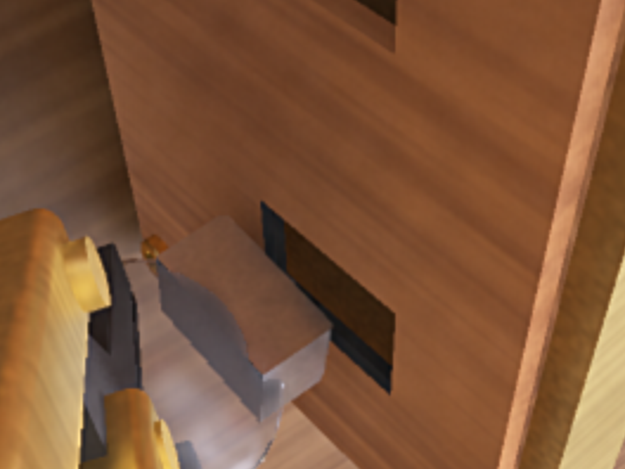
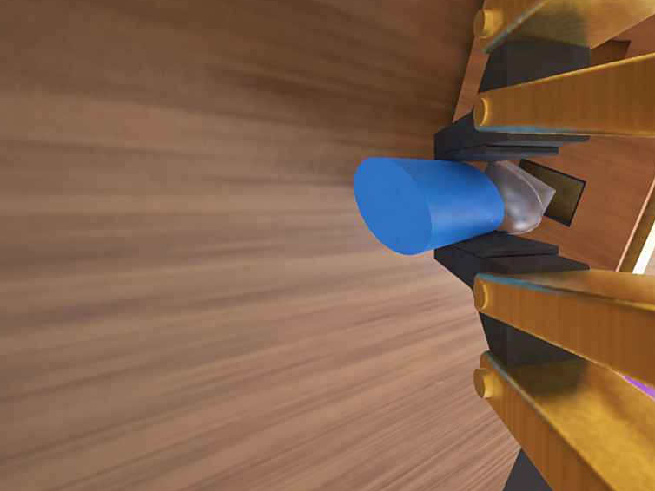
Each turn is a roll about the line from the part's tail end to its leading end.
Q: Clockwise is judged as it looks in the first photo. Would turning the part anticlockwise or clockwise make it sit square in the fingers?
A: Anticlockwise

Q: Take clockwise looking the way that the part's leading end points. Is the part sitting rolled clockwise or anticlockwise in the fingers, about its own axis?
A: Clockwise
